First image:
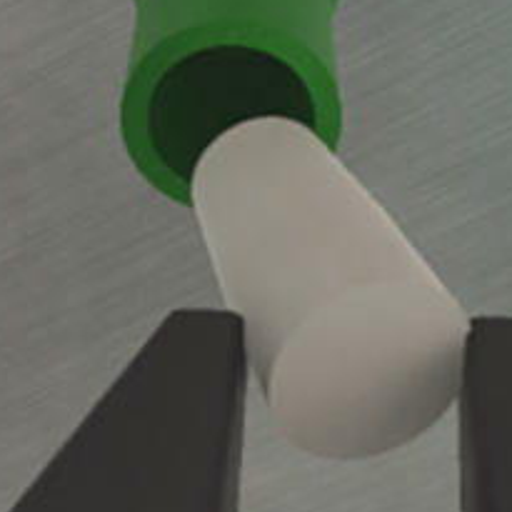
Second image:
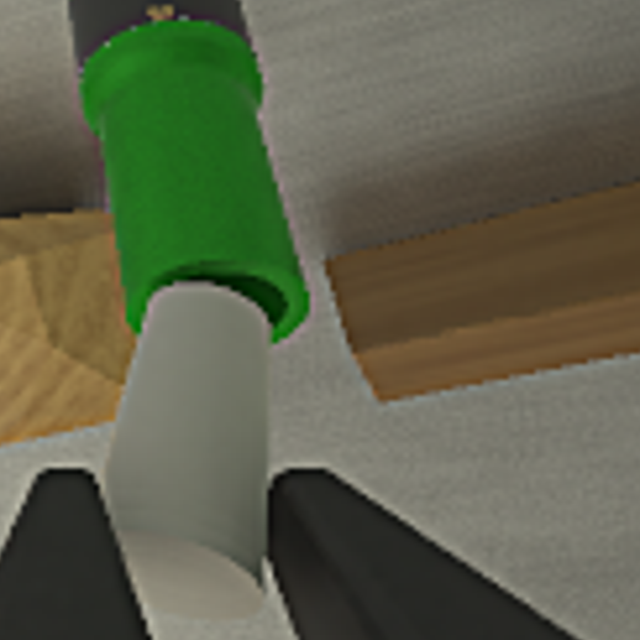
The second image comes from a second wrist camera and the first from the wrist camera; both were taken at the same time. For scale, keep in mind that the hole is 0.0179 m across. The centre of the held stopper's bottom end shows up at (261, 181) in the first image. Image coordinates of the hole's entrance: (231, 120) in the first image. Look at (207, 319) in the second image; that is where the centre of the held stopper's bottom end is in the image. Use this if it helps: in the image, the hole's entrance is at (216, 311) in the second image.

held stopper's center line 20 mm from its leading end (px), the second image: (187, 461)
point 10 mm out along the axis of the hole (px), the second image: (231, 379)
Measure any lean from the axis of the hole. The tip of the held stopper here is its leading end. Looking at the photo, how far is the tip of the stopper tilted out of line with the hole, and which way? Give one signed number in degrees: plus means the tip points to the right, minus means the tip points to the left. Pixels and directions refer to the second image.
16°
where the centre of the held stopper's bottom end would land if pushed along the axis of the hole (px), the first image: (261, 158)
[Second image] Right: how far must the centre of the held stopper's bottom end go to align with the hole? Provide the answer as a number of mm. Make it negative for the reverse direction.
1.3
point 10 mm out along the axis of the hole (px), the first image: (229, 169)
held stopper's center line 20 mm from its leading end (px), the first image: (322, 285)
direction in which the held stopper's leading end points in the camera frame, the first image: [-0.33, -0.44, 0.84]
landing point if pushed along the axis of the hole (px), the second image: (201, 289)
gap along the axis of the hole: 4.6 mm
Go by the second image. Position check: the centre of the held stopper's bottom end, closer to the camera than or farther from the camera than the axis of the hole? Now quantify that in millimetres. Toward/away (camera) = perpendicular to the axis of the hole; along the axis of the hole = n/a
5.5 mm closer
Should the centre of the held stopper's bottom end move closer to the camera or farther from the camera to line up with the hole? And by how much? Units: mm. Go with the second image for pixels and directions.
5.5 mm farther
